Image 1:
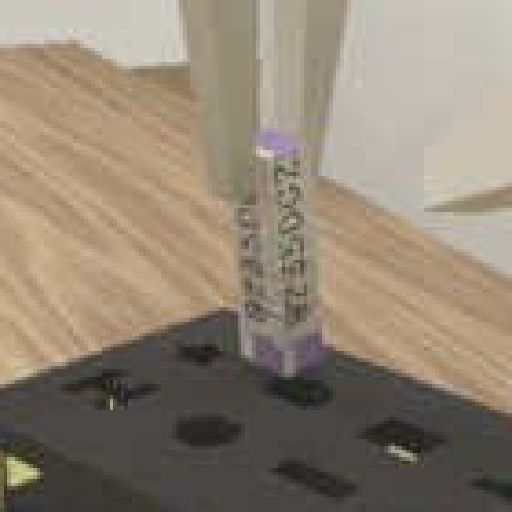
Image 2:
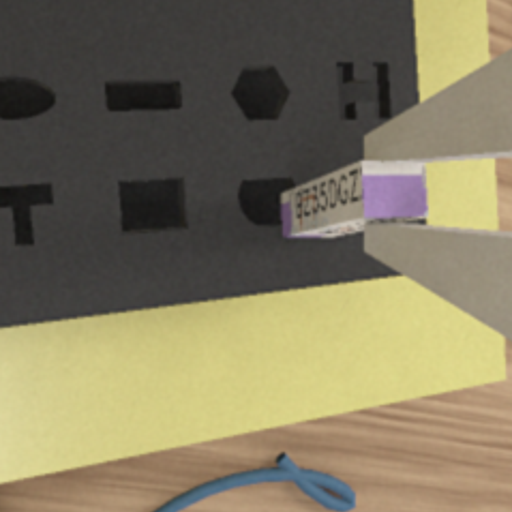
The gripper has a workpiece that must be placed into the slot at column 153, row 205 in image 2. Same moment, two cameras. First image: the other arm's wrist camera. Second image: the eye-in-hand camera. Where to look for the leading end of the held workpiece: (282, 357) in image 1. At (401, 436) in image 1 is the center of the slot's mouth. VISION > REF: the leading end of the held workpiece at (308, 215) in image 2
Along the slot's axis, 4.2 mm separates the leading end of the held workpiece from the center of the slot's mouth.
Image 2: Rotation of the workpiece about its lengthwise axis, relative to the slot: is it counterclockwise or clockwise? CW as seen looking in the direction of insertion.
Clockwise
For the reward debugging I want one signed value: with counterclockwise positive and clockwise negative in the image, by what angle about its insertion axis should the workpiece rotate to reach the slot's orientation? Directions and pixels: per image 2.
4°
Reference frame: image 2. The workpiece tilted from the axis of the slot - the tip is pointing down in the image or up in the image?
Down
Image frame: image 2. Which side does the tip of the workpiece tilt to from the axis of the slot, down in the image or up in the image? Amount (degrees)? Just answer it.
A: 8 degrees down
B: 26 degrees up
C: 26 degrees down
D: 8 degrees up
A
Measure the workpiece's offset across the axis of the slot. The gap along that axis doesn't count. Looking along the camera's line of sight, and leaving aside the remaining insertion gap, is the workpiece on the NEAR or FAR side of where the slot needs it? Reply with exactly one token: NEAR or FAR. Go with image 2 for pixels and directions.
FAR
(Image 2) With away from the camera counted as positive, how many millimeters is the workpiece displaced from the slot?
42 mm
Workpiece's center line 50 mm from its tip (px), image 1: (266, 157)
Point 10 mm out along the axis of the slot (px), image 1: (404, 394)
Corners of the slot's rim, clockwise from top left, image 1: (353, 433), (391, 415), (450, 438), (412, 458)
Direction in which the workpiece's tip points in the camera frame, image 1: [0.04, 0.85, 0.53]
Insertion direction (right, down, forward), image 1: [-0.05, 0.90, 0.44]
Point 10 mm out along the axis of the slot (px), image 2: (159, 206)
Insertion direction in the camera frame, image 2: [-0.39, -0.03, 0.92]
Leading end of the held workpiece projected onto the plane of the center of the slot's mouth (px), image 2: (302, 214)
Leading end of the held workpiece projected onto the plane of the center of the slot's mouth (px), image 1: (282, 373)
